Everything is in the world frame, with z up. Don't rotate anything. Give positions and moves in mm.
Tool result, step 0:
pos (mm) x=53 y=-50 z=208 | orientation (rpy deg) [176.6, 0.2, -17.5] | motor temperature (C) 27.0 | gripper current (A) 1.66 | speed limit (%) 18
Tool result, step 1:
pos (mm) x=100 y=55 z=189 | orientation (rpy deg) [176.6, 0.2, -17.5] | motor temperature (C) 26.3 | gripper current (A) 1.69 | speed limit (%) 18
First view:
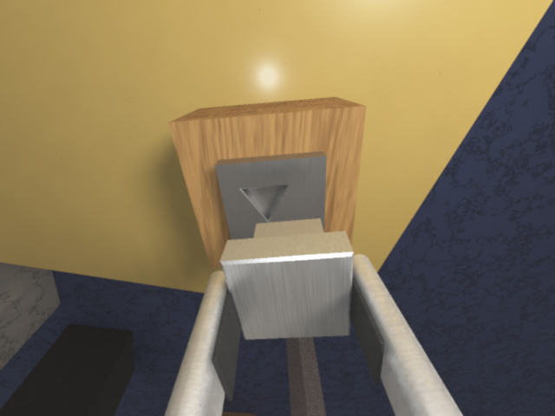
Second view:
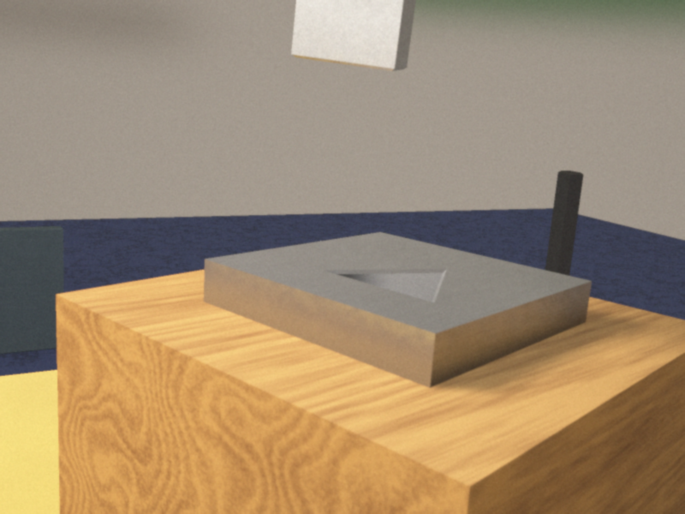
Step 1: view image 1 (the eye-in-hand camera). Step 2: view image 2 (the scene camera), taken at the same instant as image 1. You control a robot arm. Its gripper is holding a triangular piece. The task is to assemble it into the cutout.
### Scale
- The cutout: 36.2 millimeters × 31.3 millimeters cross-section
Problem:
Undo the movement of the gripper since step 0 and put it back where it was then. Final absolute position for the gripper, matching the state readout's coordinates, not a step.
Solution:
x=53 y=-50 z=208
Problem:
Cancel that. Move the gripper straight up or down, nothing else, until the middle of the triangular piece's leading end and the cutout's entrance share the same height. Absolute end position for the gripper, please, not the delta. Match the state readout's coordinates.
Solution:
x=100 y=55 z=131
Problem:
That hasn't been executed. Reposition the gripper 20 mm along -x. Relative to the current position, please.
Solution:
x=-20 y=0 z=0
